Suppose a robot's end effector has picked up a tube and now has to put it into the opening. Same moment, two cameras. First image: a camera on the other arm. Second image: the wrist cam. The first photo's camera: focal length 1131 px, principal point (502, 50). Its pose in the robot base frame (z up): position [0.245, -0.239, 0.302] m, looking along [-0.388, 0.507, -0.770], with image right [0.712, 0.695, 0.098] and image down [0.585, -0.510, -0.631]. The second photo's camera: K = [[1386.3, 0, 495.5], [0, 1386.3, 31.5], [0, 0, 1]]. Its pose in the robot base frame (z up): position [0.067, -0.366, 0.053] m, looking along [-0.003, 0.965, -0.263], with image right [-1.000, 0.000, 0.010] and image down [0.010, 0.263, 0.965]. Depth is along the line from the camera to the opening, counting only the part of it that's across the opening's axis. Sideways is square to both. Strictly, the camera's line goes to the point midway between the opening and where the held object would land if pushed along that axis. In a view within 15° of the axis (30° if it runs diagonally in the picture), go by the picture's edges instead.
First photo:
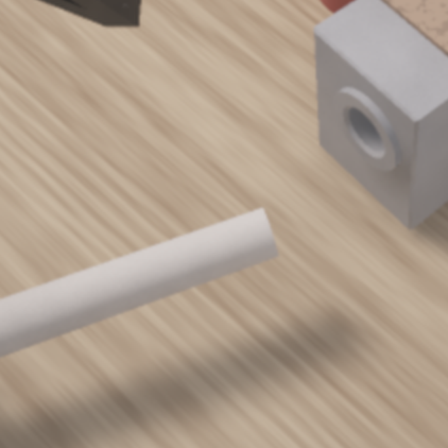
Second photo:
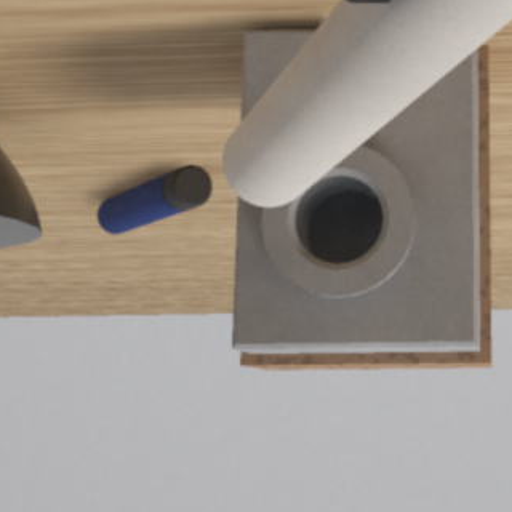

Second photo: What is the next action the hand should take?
Swing the tube's rear end 20.9° left and 3.0° toward the bottom of the picture, pivoting on its leading end. Shift the tube 6.8 mm right and 3.5 mm toward the bottom of the picture. Then guide it straight in.
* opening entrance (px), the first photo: (363, 132)
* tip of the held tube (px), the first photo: (270, 232)
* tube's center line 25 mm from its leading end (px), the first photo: (183, 263)
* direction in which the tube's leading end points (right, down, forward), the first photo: [0.91, -0.30, 0.30]
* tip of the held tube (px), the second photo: (268, 161)
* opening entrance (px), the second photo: (338, 218)
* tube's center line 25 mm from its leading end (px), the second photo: (305, 124)
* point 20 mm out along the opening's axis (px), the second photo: (325, 202)
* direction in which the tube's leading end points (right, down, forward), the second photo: [-0.36, 0.30, 0.89]
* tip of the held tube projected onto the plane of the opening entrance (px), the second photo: (302, 199)
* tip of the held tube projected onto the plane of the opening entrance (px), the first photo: (378, 152)
